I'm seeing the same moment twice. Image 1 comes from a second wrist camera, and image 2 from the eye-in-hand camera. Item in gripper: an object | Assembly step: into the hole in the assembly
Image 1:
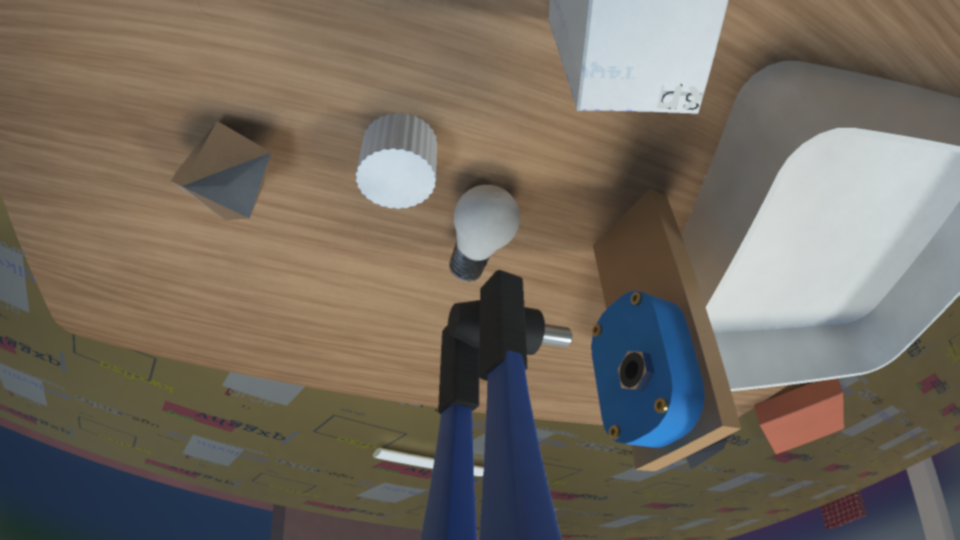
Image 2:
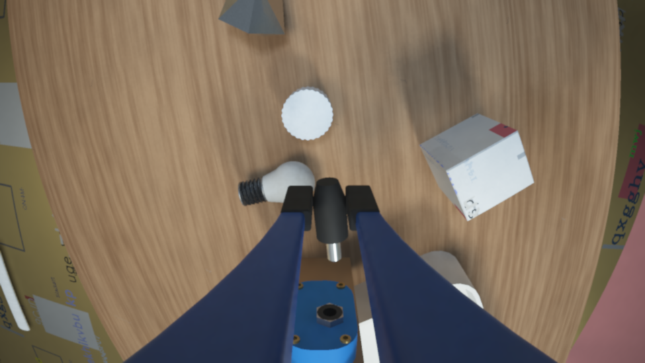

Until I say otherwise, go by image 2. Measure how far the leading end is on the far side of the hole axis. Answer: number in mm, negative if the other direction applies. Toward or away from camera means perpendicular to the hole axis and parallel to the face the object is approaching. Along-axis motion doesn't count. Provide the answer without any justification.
4
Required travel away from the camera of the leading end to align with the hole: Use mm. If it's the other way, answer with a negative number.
-4
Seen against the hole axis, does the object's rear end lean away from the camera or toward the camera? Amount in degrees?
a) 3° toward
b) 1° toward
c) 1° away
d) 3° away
a
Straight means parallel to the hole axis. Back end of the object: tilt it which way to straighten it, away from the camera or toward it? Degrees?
Away from the camera, 3°
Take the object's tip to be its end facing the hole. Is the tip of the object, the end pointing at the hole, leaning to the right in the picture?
Yes
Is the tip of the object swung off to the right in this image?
Yes.
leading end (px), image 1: (568, 337)
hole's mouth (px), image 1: (631, 369)
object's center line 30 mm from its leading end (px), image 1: (465, 321)
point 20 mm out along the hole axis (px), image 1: (578, 357)
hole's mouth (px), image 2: (329, 312)
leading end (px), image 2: (334, 259)
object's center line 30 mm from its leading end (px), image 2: (328, 190)
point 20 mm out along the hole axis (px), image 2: (330, 273)
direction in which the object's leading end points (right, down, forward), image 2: [0.09, 0.92, 0.38]
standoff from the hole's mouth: 24 mm
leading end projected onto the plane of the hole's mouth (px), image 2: (334, 306)
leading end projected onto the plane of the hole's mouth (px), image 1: (633, 354)
